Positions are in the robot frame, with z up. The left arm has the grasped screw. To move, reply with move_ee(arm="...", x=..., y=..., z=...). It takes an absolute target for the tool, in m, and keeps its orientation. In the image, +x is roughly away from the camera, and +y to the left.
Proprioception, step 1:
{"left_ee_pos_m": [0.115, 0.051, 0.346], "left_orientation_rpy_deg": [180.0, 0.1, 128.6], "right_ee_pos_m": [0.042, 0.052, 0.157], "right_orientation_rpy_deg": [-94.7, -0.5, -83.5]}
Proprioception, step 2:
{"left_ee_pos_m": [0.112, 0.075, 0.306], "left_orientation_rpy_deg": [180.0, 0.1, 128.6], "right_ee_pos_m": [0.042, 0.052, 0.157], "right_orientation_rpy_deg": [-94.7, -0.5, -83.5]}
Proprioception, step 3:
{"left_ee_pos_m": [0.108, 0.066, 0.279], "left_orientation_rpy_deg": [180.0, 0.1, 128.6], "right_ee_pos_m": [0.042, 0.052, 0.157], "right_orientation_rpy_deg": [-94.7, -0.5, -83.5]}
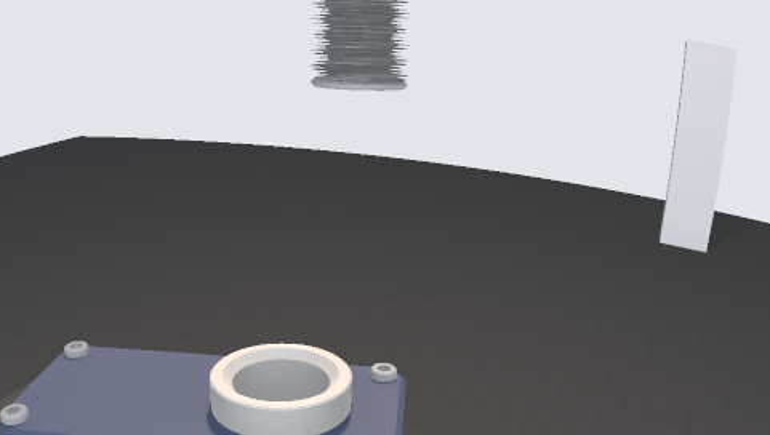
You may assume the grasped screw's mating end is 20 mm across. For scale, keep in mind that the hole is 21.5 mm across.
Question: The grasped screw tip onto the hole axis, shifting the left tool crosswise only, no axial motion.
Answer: move_ee(arm="left", x=0.098, y=0.080, z=0.279)

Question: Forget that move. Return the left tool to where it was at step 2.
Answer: move_ee(arm="left", x=0.112, y=0.075, z=0.306)

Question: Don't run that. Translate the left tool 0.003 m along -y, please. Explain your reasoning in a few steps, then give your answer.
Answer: Now at [0.108, 0.066, 0.279]
Move by [0.000, -0.003, 0.000]
x: 0.108 + 0.000 = 0.108
y: 0.066 - 0.003 = 0.063
z: 0.279 + 0.000 = 0.279
Answer: move_ee(arm="left", x=0.108, y=0.063, z=0.279)
